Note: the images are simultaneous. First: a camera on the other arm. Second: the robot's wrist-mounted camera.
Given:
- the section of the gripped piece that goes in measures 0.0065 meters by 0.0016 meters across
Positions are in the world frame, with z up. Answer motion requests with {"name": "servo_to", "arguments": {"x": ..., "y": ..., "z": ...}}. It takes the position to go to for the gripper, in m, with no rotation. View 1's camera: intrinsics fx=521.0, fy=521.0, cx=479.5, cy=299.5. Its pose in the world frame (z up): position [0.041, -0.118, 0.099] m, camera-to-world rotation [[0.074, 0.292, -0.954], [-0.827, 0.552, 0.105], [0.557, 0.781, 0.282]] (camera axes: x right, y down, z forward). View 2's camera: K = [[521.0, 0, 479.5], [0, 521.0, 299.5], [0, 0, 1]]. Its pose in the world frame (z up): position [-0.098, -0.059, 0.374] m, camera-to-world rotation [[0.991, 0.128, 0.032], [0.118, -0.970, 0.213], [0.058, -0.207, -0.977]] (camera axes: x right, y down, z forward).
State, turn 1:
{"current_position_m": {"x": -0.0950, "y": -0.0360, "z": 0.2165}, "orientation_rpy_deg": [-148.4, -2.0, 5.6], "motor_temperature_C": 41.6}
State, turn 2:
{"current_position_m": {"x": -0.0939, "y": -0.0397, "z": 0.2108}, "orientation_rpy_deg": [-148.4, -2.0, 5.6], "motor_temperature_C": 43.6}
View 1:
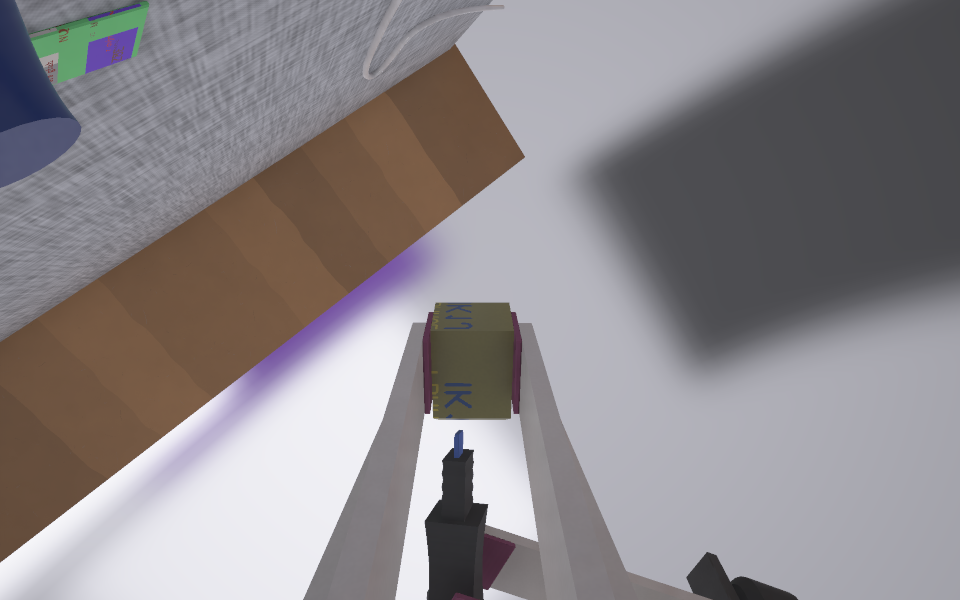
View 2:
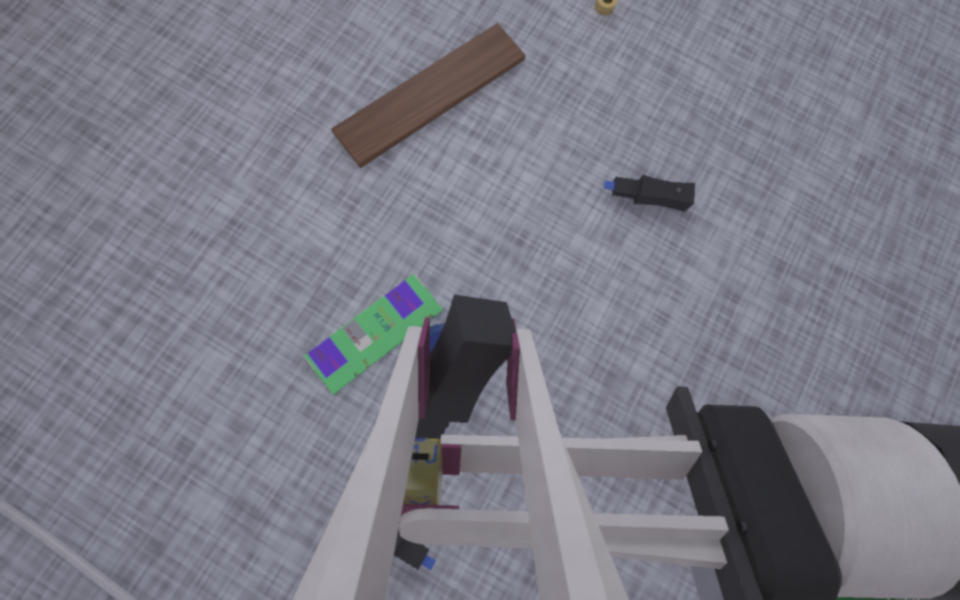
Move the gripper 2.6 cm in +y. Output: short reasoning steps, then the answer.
Now at {"x": -0.0939, "y": -0.0397, "z": 0.2108}
Move by {"x": 0.0000, "y": 0.0260, "z": 0.0000}
x: -0.0939 + 0.0000 = -0.0939
y: -0.0397 + 0.0260 = -0.0137
z: 0.2108 + 0.0000 = 0.2108
=> {"name": "servo_to", "arguments": {"x": -0.0939, "y": -0.0137, "z": 0.2108}}
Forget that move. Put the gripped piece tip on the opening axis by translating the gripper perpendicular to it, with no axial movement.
{"name": "servo_to", "arguments": {"x": -0.0931, "y": -0.0407, "z": 0.2116}}
